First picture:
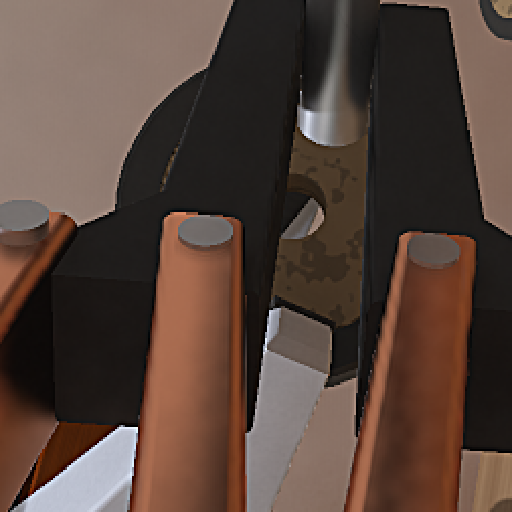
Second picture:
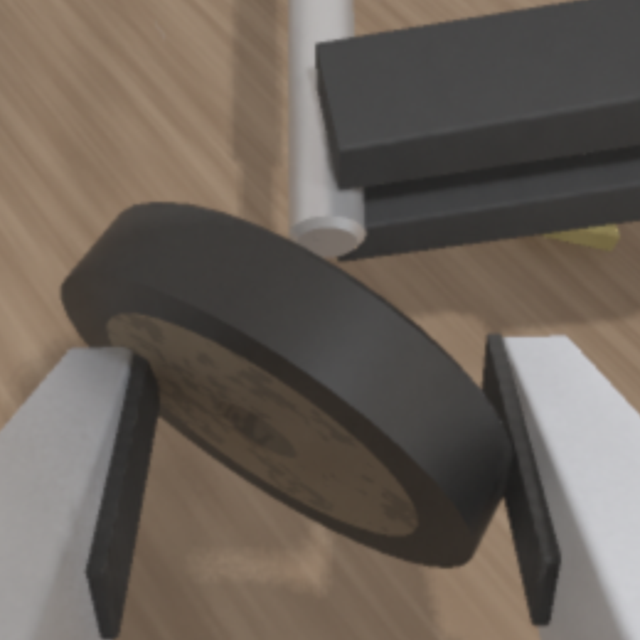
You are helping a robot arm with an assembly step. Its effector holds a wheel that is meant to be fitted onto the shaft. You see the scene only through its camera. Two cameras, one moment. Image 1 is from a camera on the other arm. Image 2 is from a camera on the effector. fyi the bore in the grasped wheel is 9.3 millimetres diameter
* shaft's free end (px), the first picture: (332, 129)
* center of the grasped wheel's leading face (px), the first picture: (292, 205)
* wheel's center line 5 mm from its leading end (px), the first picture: (292, 215)
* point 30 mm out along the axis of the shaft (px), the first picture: (318, 295)
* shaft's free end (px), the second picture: (327, 242)
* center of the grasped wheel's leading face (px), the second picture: (306, 355)
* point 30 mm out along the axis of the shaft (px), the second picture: (334, 506)
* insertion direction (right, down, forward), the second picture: [-0.03, -0.86, 0.52]
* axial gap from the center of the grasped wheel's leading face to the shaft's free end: 15.8 mm
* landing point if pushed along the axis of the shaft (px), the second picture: (304, 222)
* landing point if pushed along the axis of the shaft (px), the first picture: (298, 114)
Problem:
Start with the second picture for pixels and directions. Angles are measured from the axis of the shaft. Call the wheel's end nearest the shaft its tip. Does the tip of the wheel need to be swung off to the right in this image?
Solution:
No.
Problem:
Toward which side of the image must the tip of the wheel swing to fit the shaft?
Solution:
Left
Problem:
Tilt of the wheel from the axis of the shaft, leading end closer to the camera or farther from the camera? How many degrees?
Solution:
0°
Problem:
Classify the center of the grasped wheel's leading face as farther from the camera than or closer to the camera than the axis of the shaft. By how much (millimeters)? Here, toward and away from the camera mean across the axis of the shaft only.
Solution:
closer, 4.6 mm
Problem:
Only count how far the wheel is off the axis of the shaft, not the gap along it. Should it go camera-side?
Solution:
No.
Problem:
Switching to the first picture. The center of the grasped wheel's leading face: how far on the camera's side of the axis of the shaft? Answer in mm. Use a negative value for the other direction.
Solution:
-2.6
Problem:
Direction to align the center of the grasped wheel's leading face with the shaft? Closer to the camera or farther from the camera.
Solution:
closer
